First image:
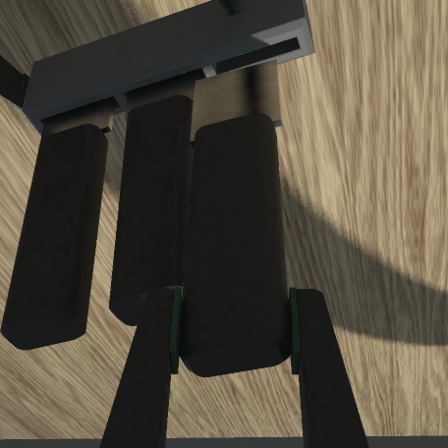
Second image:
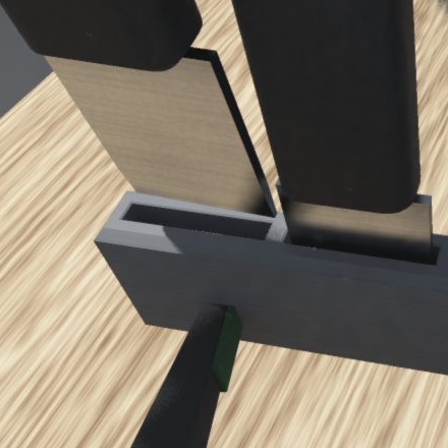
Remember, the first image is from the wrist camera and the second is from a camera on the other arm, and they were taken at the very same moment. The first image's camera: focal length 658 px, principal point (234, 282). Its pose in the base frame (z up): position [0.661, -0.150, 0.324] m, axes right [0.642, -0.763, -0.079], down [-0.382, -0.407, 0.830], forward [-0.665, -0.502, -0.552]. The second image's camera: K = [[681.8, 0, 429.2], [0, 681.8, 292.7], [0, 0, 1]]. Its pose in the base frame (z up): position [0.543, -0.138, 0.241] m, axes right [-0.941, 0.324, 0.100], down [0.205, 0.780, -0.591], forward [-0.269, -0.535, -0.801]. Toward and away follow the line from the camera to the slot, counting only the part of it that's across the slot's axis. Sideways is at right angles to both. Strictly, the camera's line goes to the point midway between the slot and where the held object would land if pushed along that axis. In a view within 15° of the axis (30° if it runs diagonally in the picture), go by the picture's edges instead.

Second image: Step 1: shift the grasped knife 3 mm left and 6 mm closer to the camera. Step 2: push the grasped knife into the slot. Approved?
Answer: No. That move goes the wrong way. Swing the grasped knife's tail end 4° right and 5° farther from the camera, pivoting on its tip. Turn it 3° counterclockwise, as seen from its tail end. Shift the grasped knife 3 mm left and 6 mm farther from the camera. Then slide it straight in.
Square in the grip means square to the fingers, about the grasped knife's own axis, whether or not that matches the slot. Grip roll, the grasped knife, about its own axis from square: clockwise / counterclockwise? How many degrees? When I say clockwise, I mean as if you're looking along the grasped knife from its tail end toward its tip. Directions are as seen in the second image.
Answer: 16° counterclockwise
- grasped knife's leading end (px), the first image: (236, 71)
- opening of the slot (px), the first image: (255, 56)
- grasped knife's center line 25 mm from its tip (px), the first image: (235, 114)
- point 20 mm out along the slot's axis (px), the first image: (258, 94)
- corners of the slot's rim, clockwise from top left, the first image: (211, 64), (296, 37), (300, 49), (216, 75)
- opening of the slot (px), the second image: (196, 220)
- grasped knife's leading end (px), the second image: (205, 202)
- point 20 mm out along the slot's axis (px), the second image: (161, 140)
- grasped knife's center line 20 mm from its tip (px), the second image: (163, 122)
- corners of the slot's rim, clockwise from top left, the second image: (131, 202), (272, 222), (263, 239), (120, 218)
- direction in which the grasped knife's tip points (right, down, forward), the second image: [0.05, 0.51, 0.86]
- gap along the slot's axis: 9 mm
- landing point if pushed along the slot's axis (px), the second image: (219, 236)
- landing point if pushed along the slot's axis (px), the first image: (235, 54)
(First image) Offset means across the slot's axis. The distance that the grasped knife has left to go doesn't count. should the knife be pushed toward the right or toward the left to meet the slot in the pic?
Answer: toward the right
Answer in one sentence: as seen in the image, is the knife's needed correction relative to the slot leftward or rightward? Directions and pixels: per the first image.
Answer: Its needed correction is rightward.
